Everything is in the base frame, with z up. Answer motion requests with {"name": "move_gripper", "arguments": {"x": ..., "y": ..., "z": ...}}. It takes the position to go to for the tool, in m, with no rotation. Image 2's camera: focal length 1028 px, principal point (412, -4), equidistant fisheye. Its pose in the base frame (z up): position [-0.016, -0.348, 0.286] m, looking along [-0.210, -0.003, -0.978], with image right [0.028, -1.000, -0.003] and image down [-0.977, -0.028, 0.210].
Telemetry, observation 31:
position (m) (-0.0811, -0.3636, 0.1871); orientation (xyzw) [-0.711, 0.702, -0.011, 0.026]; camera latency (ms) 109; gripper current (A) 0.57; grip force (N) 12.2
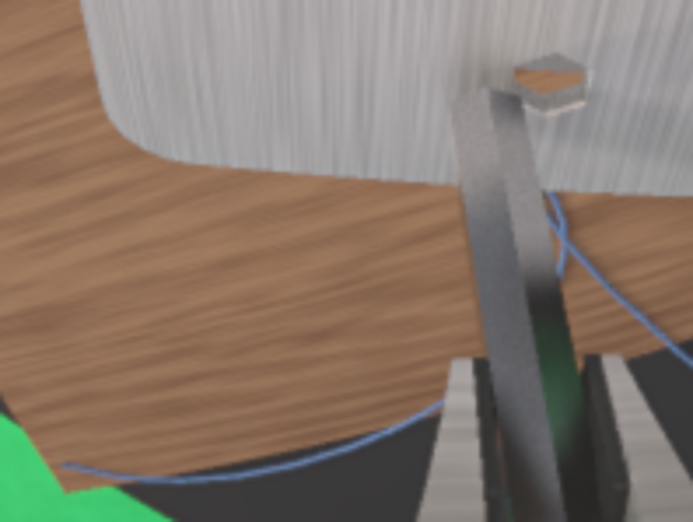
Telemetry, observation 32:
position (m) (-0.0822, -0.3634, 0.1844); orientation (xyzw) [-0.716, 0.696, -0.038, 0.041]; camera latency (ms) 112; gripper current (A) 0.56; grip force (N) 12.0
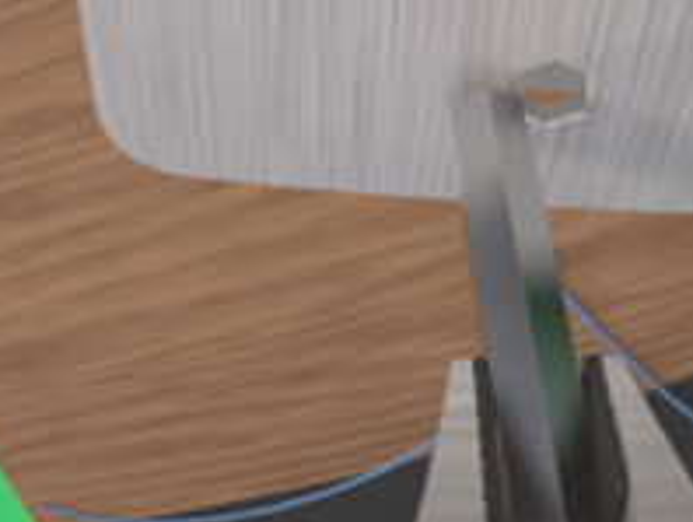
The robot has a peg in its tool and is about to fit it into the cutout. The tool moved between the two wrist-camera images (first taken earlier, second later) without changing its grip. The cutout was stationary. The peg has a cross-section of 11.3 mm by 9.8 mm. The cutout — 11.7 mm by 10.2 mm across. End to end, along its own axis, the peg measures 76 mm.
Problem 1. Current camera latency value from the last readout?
112 ms
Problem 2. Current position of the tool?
(-0.0822, -0.3634, 0.1844)
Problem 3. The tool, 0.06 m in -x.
{"name": "move_gripper", "arguments": {"x": -0.1422, "y": -0.3634, "z": 0.1844}}
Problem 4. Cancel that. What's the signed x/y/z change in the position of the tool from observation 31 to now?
(-0.0011, 0.0002, -0.0027)
